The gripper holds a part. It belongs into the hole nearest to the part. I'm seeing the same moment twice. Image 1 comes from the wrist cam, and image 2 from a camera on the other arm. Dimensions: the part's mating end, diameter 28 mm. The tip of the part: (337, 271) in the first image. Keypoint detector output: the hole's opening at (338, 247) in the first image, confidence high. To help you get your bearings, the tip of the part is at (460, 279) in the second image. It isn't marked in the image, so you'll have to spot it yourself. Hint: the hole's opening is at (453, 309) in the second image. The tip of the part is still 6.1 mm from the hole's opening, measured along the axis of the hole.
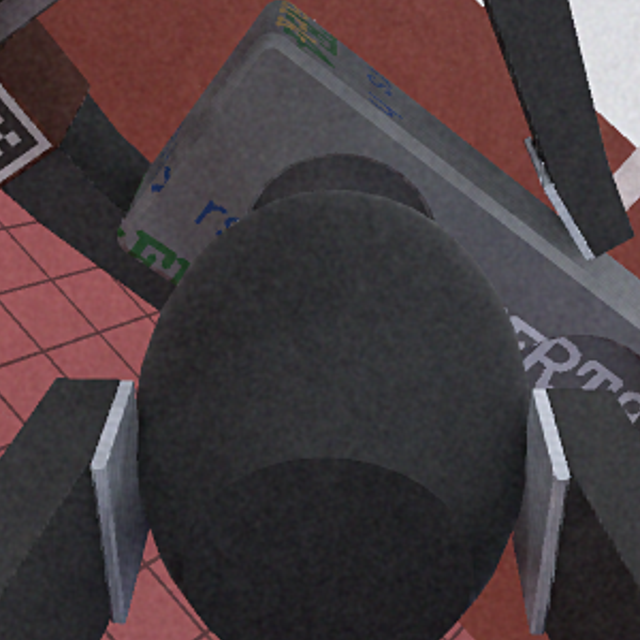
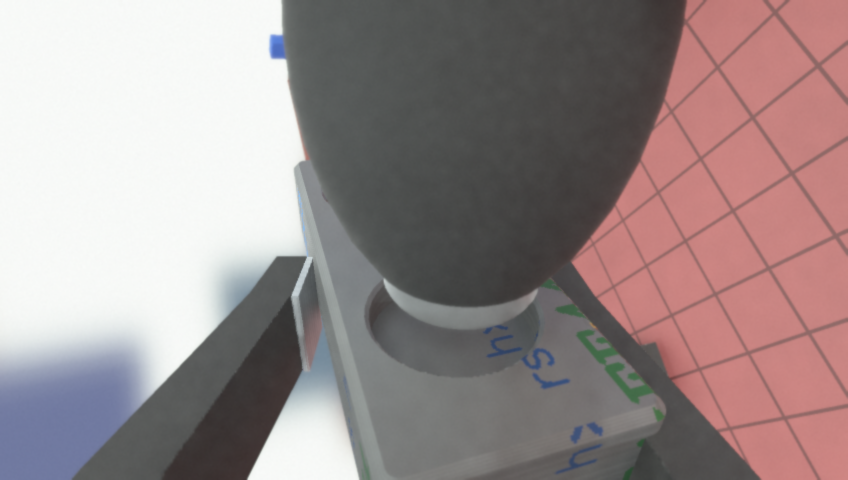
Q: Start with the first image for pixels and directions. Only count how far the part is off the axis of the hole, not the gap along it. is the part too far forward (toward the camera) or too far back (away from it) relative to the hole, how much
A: too far back, 1.5 mm
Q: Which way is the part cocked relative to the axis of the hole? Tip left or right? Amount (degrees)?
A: 0.0°
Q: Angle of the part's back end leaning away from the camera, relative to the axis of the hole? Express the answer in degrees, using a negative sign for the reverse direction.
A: -0.8
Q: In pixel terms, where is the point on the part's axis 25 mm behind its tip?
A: (335, 347)
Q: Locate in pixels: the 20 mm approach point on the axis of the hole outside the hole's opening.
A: (336, 303)
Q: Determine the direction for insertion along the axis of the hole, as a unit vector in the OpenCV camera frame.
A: [0.03, -0.54, 0.84]
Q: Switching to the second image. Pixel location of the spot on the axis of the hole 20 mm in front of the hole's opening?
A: (459, 216)
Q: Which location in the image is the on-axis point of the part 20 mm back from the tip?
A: (465, 180)
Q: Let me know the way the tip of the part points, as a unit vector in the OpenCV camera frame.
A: [0.00, 0.84, 0.54]
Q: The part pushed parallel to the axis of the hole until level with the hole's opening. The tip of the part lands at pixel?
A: (458, 305)
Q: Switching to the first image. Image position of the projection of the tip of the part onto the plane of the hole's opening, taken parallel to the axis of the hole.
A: (338, 255)
